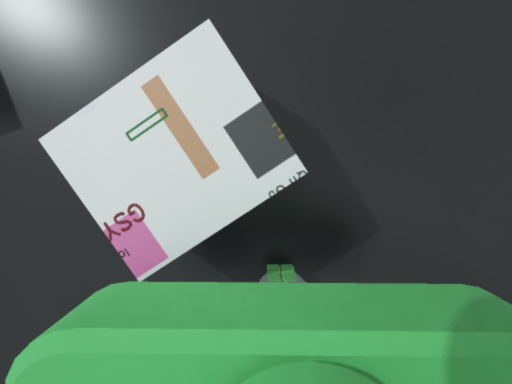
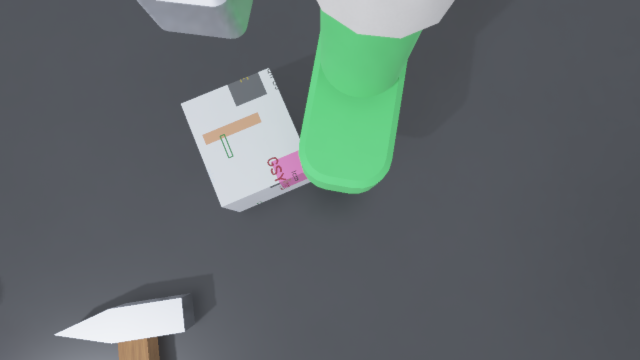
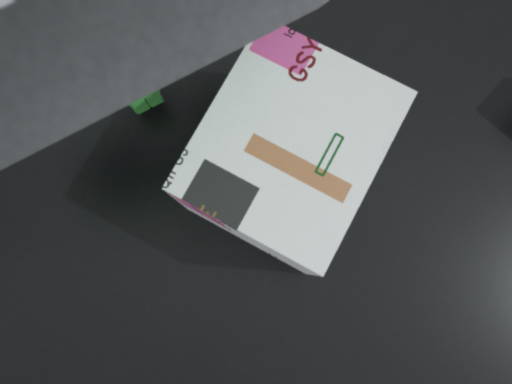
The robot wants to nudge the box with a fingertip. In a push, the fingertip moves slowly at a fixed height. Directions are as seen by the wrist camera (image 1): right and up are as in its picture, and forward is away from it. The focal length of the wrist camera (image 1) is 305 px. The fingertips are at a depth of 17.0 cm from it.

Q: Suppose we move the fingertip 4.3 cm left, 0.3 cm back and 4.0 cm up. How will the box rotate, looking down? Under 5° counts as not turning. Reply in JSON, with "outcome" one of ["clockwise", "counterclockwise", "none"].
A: {"outcome": "clockwise"}

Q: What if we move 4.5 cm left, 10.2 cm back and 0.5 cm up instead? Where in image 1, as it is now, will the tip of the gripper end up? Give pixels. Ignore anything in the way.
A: (115, 382)

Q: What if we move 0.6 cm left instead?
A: (268, 278)

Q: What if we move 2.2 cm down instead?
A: (279, 318)

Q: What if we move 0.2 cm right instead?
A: (282, 278)
